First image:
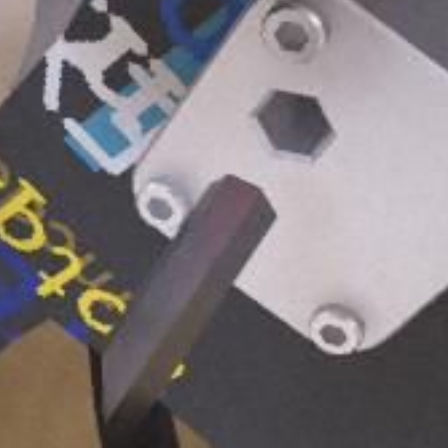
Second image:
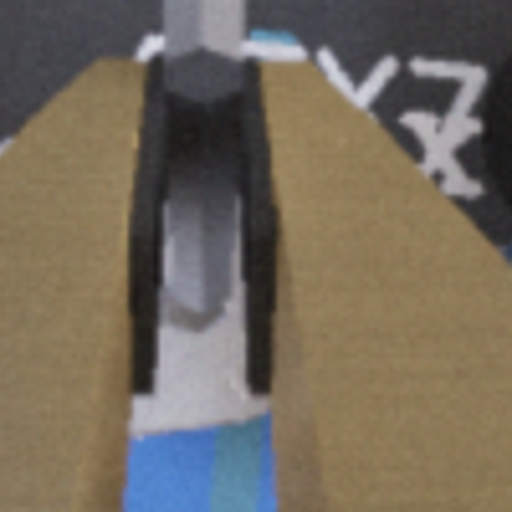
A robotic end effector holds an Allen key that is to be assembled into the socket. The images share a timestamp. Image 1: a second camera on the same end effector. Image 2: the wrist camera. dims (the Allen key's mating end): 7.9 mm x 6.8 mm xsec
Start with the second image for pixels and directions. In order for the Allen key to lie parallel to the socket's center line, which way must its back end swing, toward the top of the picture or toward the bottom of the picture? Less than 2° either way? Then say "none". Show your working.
Tip at (202, 285)
30 mm back along its center line: (203, 136)
If it were straight, that would be at (224, 243)
The difference has a component of 110.9 px toward the top of the picture
At about 10.34 px/mm, that's 110.9 / 10.34 = 10.7 mm
Its back end leans asin(10.7 / 30) = 21° that way, so its tip points toward the bottom of the picture
So: down
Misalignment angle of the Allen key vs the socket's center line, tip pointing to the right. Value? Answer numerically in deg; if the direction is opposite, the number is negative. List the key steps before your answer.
Tip at (202, 285)
30 mm back along its center line: (203, 136)
If it were straight, that would be at (224, 243)
The difference has a component of 18.5 px to the left
At about 10.53 px/mm, that's 18.5 / 10.53 = 1.8 mm
Its back end leans asin(1.8 / 30) = 3° that way, so its tip points to the right
So: +3
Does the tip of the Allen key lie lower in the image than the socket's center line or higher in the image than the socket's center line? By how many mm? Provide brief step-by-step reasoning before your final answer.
Tip at (202, 285), socket at (194, 299)
Gap along the axis ≈ 12.6 mm
Pushed straight in, it lands at (195, 297)
Its miss has a component of 1.7 px toward the top of the picture
Scale that way ≈ 7.88 px/mm
Offset = 1.7 / 7.88 = 0.2 mm
So: higher, 0.2 mm
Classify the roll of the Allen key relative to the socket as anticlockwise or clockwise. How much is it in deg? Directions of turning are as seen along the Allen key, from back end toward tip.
clockwise, 10°
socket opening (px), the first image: (291, 127)
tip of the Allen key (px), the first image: (246, 196)
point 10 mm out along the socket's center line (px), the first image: (257, 181)
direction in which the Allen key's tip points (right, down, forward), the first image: [0.55, -0.80, 0.23]
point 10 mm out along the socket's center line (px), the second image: (199, 289)
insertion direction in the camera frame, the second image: [-0.04, 0.25, 0.97]
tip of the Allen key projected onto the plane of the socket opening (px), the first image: (288, 127)
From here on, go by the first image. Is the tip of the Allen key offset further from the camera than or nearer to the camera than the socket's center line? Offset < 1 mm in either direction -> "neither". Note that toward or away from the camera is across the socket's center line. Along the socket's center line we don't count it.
neither
